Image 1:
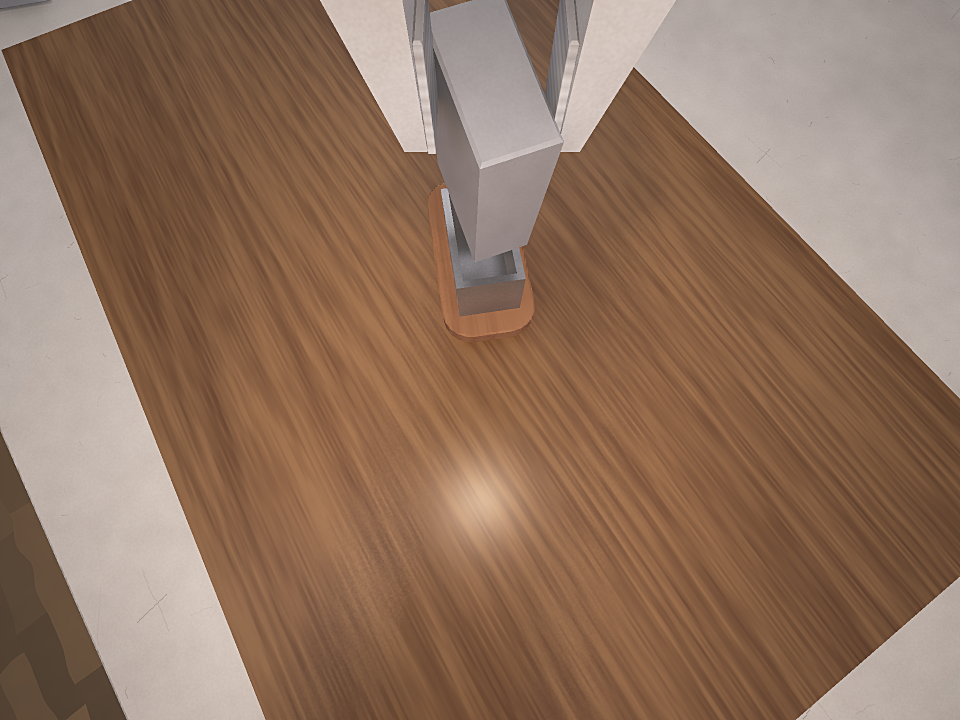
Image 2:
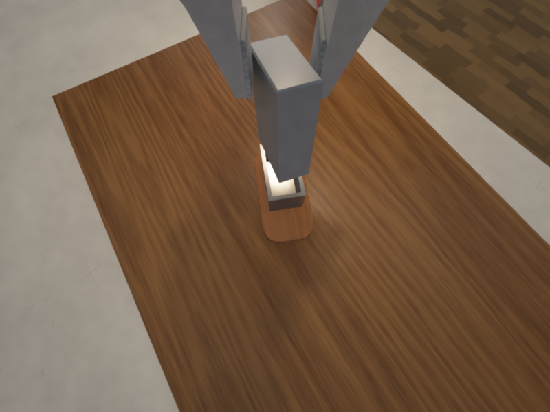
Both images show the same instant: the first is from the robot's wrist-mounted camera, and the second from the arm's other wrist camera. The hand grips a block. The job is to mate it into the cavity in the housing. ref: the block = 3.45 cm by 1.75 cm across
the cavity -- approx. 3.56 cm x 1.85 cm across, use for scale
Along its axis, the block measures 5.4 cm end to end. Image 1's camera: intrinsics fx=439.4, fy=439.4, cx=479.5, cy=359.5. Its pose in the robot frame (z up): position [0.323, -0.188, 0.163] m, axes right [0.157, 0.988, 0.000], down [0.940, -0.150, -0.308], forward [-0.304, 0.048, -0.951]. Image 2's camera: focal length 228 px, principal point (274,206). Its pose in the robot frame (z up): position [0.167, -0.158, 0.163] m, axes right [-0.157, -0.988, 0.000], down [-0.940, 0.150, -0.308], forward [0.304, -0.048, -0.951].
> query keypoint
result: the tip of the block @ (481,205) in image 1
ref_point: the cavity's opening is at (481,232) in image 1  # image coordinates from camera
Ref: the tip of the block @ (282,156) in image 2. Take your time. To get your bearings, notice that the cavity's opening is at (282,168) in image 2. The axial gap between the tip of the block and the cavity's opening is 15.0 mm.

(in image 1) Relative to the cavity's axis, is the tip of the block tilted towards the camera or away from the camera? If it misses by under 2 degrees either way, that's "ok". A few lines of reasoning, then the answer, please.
If it were straight, the block would be seen about 37° from end-on
It's seen about 26° from end-on
Its tail end leans 37 - 26 = 11° towards the camera, so its tip points away from the camera
Answer: Away
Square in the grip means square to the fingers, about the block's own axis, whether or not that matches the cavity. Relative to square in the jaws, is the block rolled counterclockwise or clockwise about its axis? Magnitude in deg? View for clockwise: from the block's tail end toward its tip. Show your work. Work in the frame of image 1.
Across its tip, its midline runs from (458,212) to (505,197)
Square in the fingers, that would run from (456,204) to (506,205)
So it's rolled about 20° counterclockwise
Answer: Counterclockwise, 20 degrees
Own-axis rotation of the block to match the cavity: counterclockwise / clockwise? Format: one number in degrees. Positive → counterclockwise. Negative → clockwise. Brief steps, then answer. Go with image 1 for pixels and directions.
Across its tip, its midline runs from (458,212) to (505,197)
Matched to the cavity, that would run from (457,208) to (506,201)
So it's rolled about 11° counterclockwise
Answer: -11
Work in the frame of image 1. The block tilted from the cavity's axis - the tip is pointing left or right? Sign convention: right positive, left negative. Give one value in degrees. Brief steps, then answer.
Tip at (481,205)
50 mm back along its center line: (490,90)
If it were straight, that would be at (482,51)
The difference has a component of 7.7 px right
At about 4.83 px/mm, that's 7.7 / 4.83 = 1.6 mm
Its tail end leans asin(1.6 / 50) = 2° that way, so its tip points left
Answer: -2
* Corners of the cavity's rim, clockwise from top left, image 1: (448,193), (499,187), (517,273), (462,281)
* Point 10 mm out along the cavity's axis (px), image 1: (481,214)
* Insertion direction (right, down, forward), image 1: [0.00, 0.31, 0.95]
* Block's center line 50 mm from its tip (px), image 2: (282,70)
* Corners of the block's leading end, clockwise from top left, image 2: (260,141), (285,134), (306,174), (279,182)
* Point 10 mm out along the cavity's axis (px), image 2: (282,161)
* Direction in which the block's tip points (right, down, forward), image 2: [0.03, 0.48, 0.87]
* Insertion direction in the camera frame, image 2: [0.00, 0.31, 0.95]
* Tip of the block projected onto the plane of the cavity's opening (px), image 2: (282,168)
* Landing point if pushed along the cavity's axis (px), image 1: (481,232)
